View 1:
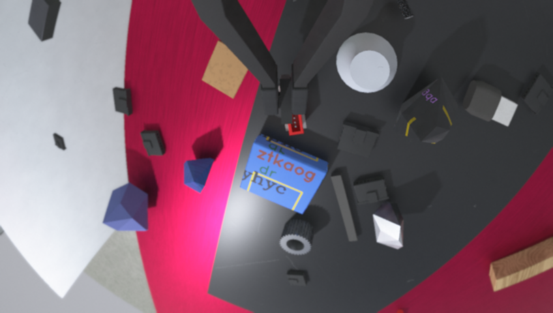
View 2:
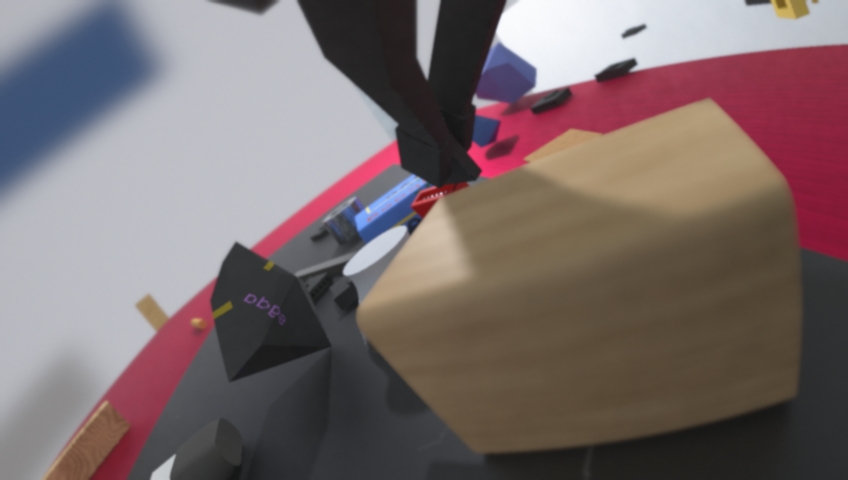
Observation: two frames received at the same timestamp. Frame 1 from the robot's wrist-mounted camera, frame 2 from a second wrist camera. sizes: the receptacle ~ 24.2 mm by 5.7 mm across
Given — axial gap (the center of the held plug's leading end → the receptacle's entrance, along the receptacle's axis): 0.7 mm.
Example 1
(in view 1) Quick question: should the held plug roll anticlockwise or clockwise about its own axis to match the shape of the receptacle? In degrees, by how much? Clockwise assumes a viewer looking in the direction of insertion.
anticlockwise, 7°

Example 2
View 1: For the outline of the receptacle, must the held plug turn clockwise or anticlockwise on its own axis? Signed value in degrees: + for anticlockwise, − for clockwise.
7
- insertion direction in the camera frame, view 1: [-0.01, -0.51, 0.86]
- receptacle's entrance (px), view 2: (434, 192)
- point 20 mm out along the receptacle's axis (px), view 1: (295, 127)

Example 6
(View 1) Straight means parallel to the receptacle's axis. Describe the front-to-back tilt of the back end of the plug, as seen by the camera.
Leaning toward the camera
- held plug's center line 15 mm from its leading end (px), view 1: (286, 99)
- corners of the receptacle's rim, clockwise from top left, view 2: (420, 193), (456, 181), (449, 192), (414, 202)

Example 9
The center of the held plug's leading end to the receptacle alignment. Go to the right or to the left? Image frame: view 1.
right

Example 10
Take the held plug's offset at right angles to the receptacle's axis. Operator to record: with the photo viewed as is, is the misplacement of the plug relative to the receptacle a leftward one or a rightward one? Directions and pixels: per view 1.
Leftward
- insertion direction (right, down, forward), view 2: [0.67, 0.60, 0.43]
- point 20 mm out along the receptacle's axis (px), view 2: (399, 159)

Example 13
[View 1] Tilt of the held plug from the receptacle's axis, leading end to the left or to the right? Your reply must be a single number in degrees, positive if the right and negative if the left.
0
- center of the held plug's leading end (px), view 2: (459, 179)

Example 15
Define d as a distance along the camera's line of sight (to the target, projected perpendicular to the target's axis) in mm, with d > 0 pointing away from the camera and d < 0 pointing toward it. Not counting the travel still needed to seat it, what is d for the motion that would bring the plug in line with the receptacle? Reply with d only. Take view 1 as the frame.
15

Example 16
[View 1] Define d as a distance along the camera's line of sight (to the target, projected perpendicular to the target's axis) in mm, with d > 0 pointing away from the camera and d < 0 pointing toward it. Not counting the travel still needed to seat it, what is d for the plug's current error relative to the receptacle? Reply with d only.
-15
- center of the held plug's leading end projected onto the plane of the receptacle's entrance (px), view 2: (460, 180)
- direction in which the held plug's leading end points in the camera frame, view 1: [0.01, -0.48, 0.88]
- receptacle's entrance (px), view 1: (293, 114)
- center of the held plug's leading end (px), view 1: (285, 93)
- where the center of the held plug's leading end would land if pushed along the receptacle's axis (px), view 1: (285, 93)

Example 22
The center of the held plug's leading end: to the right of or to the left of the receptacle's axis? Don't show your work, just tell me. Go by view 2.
right

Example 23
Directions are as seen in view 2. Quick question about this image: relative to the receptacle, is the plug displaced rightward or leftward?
It's displaced rightward.
